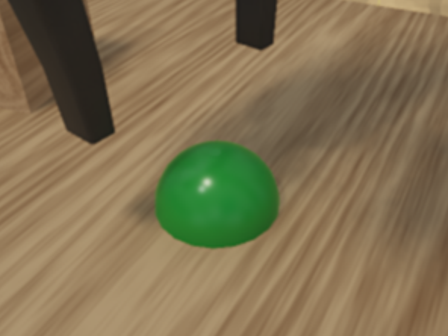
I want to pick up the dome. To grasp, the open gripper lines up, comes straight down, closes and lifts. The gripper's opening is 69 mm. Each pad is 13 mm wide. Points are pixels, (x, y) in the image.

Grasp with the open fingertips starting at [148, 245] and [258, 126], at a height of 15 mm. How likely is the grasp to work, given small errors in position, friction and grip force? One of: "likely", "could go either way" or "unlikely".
unlikely
